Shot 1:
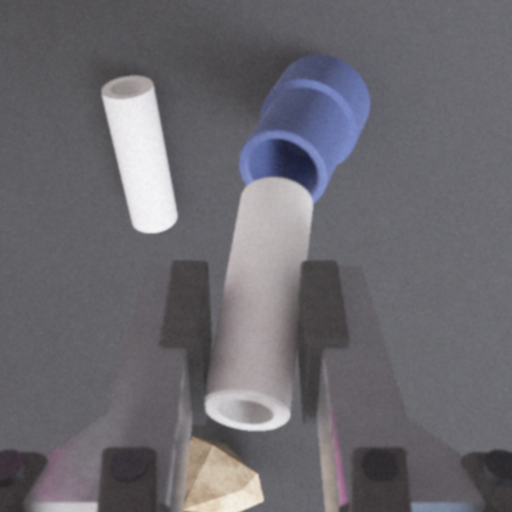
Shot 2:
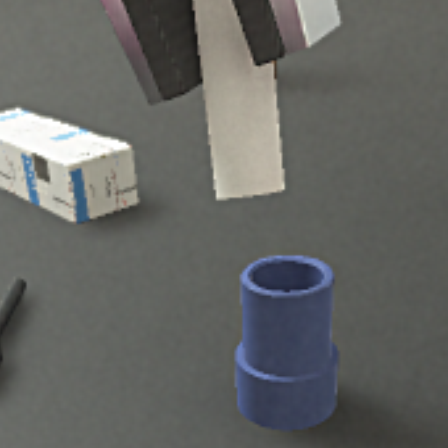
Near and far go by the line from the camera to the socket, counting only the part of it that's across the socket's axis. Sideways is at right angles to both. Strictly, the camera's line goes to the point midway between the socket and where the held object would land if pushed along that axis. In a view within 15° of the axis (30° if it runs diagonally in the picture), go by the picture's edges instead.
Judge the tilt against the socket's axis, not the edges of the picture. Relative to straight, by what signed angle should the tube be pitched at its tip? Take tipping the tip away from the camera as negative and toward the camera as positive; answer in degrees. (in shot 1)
-7°

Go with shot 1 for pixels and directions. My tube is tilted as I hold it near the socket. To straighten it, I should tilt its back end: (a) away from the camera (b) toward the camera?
b

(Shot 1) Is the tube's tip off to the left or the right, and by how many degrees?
The left, 15°

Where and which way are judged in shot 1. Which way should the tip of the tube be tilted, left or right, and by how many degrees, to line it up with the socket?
Right, 15 degrees

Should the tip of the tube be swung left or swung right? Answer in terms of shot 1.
It should be swung right.

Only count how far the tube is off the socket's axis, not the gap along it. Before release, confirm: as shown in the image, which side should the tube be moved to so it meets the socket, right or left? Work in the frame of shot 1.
Left

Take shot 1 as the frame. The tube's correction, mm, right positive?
-2.4 mm

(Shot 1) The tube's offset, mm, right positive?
2.4 mm

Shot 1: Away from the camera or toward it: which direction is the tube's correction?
Away from the camera.

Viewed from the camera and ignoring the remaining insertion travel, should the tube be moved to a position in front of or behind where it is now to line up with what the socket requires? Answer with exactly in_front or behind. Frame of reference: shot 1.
behind
